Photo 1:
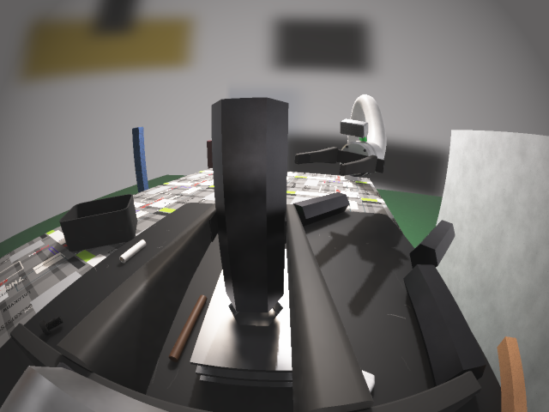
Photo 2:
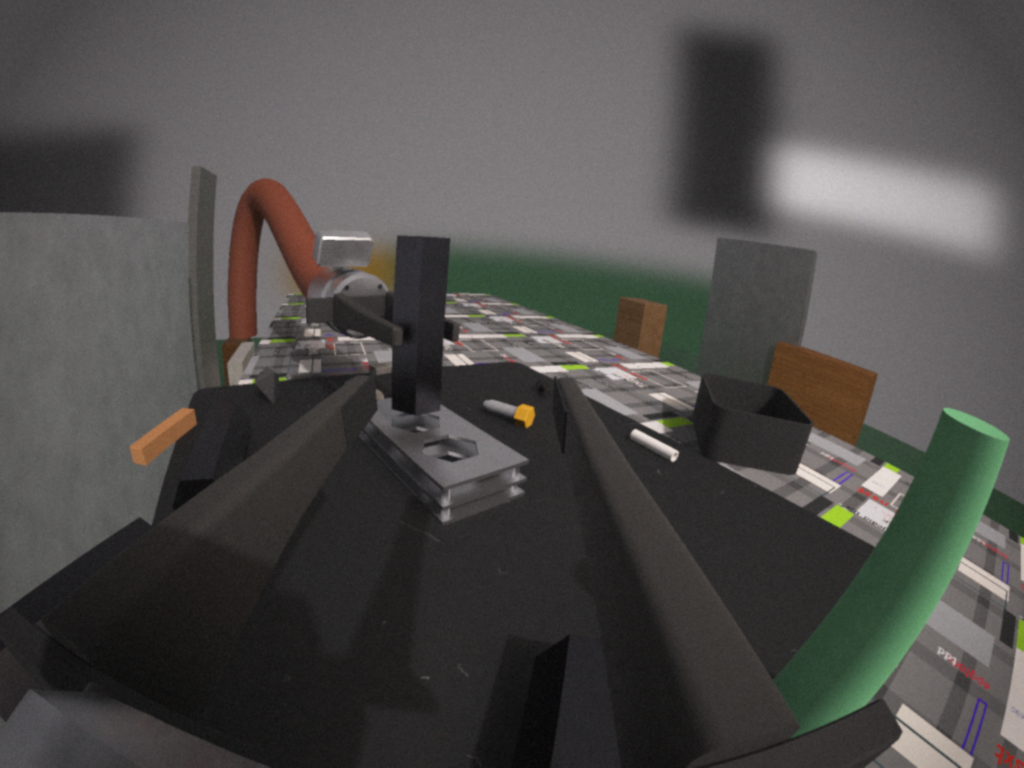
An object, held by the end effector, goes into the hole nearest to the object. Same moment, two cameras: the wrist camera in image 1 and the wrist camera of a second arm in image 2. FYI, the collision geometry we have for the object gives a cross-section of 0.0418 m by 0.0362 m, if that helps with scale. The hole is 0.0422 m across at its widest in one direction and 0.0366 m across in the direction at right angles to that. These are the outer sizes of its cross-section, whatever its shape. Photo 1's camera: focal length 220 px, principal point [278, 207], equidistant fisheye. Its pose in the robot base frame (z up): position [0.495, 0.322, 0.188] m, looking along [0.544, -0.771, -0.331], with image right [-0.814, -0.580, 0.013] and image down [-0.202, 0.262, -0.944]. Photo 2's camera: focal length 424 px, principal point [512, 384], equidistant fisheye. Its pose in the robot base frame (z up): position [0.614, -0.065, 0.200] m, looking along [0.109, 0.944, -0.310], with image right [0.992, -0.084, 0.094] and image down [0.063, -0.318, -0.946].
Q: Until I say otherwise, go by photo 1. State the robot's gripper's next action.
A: It's lined up and straight, so push it straight in.
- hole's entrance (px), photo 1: [255, 307]
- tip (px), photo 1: [254, 294]
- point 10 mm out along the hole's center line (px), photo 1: [254, 297]
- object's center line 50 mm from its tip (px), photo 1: [251, 232]
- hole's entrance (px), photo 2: [416, 421]
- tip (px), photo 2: [416, 404]
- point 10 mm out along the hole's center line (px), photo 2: [416, 409]
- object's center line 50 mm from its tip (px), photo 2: [418, 340]
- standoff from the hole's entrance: 13.4 mm
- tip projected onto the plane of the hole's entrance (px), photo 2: [416, 421]
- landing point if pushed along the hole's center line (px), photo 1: [255, 307]
